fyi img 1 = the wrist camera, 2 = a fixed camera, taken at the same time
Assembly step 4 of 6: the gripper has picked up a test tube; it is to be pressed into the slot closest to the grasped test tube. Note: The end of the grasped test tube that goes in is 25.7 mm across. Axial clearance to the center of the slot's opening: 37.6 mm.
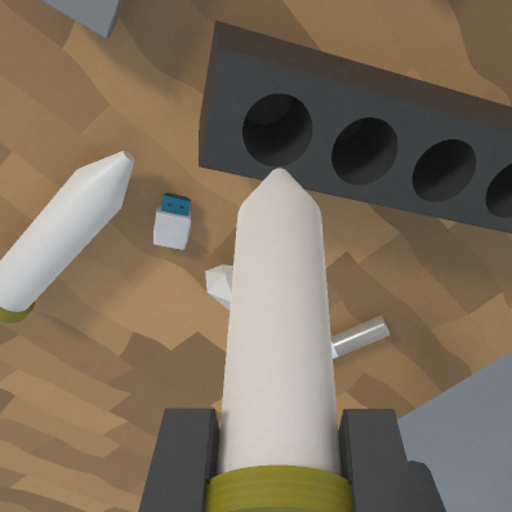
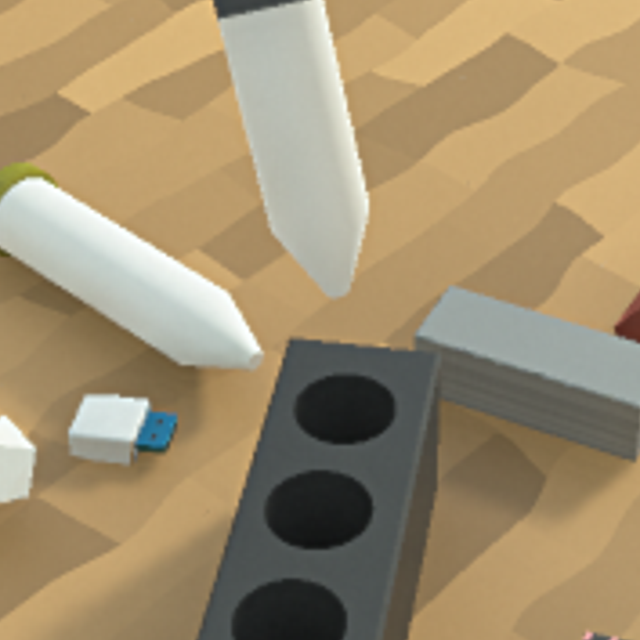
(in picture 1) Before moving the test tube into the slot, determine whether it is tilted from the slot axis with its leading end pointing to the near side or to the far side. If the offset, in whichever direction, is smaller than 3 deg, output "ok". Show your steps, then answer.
Leading end at (279, 176)
50 mm back along its center line: (279, 286)
If it were straight, that would be at (303, 257)
The difference has a component of 22.4 px to the far side
At about 3.13 px/mm, that's 22.4 / 3.13 = 7.2 mm
Its back end leans asin(7.2 / 50) = 8° that way, so its leading end points to the near side
Final answer: Near side
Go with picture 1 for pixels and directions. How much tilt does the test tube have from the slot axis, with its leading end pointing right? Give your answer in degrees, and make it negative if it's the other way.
10
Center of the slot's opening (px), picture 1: (277, 131)
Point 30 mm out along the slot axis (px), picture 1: (288, 162)
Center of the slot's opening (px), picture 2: (345, 408)
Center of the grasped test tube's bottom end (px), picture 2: (337, 290)
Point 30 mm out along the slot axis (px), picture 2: (345, 322)
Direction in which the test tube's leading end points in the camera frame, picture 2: [0.15, 0.88, 0.44]
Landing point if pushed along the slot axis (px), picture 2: (337, 399)
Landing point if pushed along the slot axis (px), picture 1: (267, 136)
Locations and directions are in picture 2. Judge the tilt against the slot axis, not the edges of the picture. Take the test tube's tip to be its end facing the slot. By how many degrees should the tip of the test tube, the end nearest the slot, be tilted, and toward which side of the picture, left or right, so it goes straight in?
11° to the left
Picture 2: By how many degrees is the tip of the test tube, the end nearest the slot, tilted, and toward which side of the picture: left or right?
11° to the right
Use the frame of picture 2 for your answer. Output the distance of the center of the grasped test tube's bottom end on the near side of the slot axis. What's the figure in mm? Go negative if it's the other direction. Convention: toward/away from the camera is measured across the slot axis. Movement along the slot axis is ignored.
-3.7
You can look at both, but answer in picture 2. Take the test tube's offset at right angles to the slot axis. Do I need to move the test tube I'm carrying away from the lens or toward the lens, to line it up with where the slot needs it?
I need to move it toward the lens.
